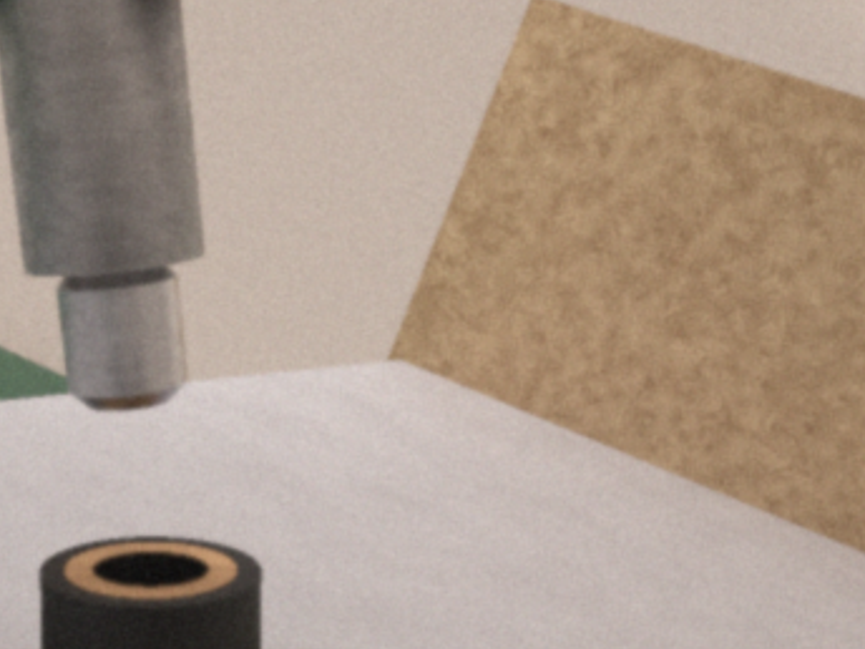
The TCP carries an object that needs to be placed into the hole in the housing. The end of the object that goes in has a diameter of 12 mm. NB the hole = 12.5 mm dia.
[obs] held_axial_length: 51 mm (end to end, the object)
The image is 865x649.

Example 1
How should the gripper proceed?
Swing the object's back end 6° right, pivoting on its tip. Shift the object 2.1 mm right and 3.9 mm farther from the camera. Then guide it straight in.
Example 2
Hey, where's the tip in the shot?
(130, 402)
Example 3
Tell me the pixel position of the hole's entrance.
(150, 569)
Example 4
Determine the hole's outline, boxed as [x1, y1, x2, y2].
[91, 551, 209, 588]
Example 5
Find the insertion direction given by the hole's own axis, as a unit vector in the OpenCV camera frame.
[0.00, 0.97, 0.23]
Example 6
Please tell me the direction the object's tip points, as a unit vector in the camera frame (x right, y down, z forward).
[0.10, 0.97, 0.22]
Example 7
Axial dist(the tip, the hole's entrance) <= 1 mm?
No
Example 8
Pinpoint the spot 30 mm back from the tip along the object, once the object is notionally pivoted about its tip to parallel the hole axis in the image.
(128, 94)
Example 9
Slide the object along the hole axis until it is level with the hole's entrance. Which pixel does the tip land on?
(131, 581)
